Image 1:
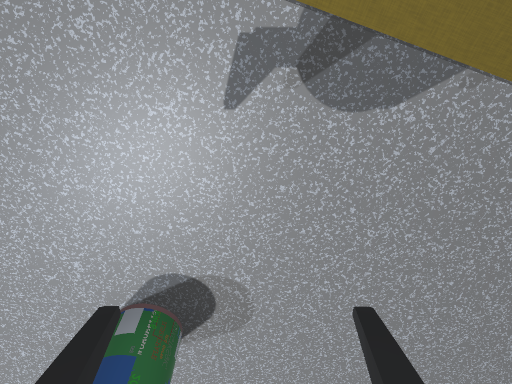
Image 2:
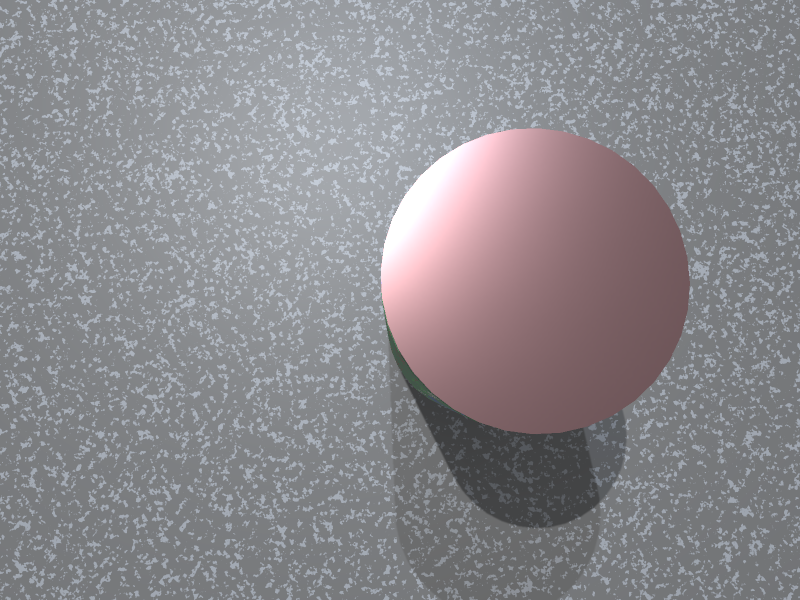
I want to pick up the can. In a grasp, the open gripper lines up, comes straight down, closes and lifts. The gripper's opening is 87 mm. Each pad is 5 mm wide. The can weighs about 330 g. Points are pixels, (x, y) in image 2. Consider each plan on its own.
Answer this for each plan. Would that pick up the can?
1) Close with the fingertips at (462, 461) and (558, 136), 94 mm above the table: Yes
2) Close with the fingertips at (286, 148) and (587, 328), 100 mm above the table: No
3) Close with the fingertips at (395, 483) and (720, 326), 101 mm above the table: No
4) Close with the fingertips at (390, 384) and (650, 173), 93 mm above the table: Yes
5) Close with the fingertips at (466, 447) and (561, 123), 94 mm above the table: Yes
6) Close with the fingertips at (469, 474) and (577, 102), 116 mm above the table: Yes
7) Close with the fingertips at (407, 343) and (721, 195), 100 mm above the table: No
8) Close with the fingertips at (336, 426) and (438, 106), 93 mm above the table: No
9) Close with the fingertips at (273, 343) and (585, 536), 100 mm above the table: No
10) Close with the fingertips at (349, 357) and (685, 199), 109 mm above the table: Yes
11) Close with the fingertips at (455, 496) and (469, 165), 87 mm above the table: Yes
